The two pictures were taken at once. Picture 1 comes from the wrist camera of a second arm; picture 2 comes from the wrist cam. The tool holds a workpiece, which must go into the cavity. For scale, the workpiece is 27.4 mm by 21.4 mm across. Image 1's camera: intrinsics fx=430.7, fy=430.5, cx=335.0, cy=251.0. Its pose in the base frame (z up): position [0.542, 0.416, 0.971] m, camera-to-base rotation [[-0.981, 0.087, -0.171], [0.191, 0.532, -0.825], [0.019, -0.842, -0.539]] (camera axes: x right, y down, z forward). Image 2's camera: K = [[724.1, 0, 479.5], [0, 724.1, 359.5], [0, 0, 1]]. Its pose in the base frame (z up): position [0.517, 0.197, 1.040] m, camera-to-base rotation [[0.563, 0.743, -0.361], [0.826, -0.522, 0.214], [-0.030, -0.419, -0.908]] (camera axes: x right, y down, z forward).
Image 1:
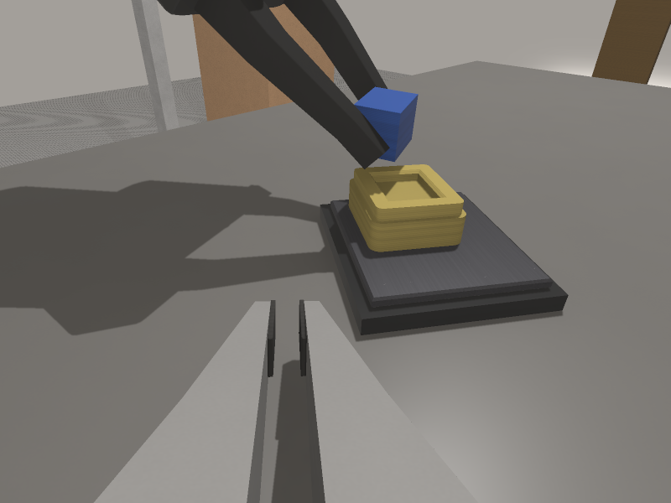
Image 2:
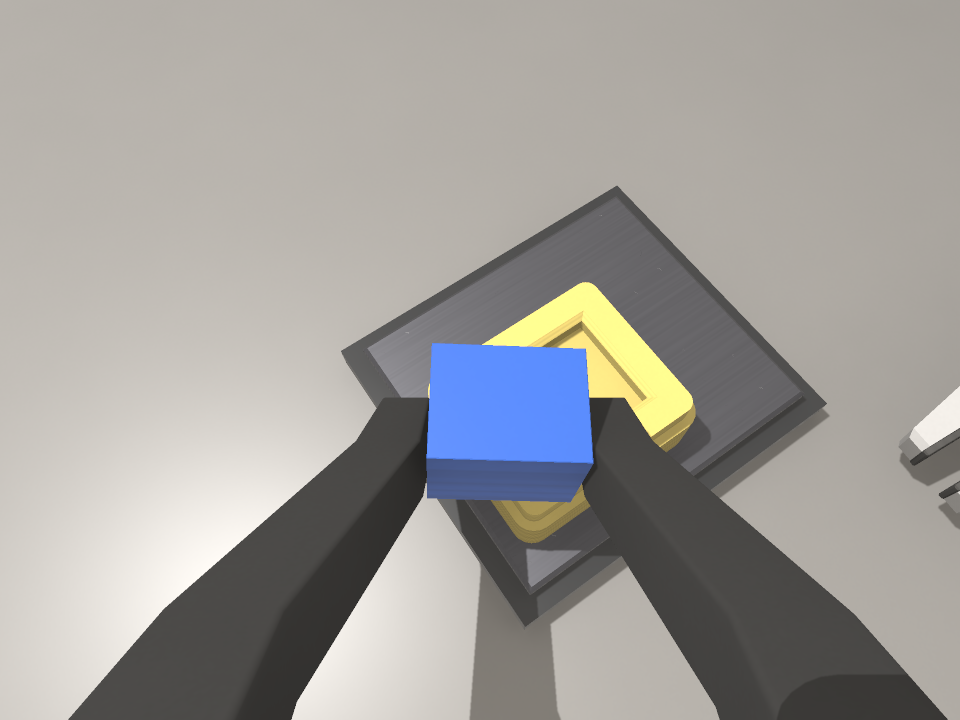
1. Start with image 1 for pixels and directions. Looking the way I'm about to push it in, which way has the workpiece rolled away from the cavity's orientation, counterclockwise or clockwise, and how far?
Clockwise, 35°.
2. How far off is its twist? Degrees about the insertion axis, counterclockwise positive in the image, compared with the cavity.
-35
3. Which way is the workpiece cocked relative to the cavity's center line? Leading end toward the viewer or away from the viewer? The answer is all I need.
Away
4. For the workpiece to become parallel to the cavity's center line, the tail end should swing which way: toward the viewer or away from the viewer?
Away
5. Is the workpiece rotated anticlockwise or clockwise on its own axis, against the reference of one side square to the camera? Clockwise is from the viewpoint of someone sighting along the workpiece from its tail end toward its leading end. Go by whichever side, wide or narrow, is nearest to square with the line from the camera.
Clockwise
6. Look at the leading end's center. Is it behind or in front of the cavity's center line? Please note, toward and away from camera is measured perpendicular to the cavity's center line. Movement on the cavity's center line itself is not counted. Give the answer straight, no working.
Behind
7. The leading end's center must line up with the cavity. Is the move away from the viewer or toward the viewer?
Toward
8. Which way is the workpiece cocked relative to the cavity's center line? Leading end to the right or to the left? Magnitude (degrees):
1° left
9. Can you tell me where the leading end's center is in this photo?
[382, 145]
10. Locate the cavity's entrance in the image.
[405, 184]
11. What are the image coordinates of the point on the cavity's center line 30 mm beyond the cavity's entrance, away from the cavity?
[412, 118]
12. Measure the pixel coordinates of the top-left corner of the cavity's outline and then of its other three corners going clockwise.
[372, 173], [418, 170], [442, 196], [390, 199]
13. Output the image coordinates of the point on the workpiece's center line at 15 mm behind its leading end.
[385, 115]
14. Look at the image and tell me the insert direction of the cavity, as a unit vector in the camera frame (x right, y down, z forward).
[-0.02, 0.84, 0.54]
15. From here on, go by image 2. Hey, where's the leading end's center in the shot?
[499, 447]
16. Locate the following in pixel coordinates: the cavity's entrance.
[562, 390]
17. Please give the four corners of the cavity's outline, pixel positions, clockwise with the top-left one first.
[476, 385], [582, 317], [648, 395], [539, 469]
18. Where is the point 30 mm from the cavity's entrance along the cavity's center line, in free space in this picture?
[574, 328]
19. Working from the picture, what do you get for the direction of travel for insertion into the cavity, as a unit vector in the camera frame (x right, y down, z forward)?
[0.03, 0.42, 0.91]
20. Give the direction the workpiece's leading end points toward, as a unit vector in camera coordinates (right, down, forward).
[-0.06, 0.46, 0.89]
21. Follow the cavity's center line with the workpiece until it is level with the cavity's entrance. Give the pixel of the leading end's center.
[499, 463]
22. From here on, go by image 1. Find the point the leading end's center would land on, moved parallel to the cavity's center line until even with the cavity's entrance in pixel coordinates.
[380, 167]
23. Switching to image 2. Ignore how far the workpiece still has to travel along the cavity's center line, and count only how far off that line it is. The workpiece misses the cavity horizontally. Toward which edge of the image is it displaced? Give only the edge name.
left
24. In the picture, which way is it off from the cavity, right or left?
left
